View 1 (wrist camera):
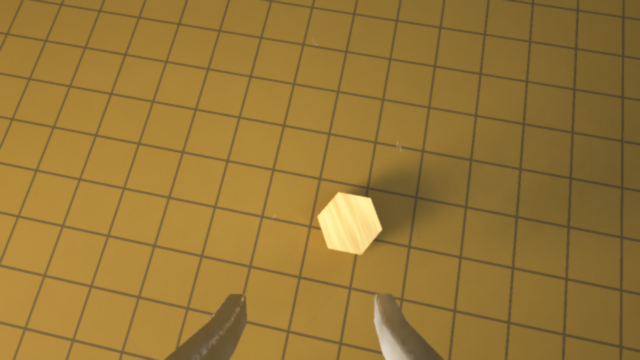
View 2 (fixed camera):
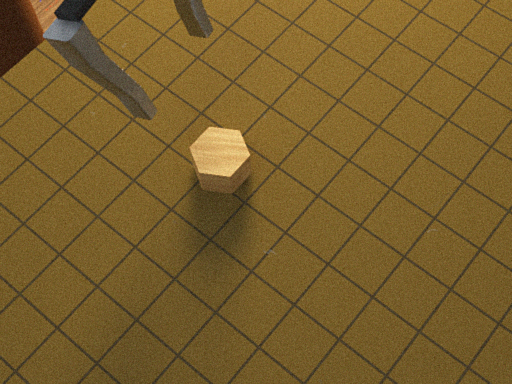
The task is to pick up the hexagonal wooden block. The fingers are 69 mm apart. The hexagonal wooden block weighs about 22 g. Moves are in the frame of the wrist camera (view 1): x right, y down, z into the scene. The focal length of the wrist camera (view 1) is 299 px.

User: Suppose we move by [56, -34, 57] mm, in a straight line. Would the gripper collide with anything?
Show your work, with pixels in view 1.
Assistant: Path of the gripper's tip: [310, 309] to [389, 228]
Height above the table: 64 mm to 14 mm
After 67 mm, a finger hits the hexagonal wooden block at [324, 237].
Answer: Yes.

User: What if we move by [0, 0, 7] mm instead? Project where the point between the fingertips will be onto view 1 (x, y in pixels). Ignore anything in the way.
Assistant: [310, 304]

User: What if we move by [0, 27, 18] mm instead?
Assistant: [311, 340]

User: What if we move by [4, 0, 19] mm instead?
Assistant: [317, 296]

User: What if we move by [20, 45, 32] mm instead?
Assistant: [343, 356]

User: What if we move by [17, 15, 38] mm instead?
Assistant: [338, 306]
